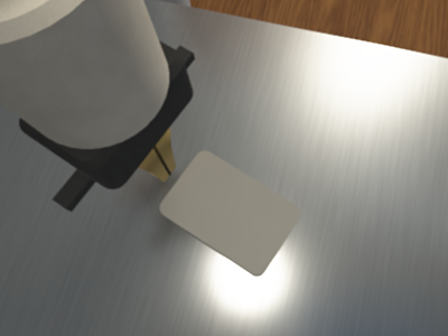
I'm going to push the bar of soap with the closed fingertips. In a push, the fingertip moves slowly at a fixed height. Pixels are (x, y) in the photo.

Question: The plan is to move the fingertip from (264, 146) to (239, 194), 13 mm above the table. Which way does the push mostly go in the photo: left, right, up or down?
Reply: down

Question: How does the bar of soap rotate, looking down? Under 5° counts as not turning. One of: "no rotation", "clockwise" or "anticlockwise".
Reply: no rotation
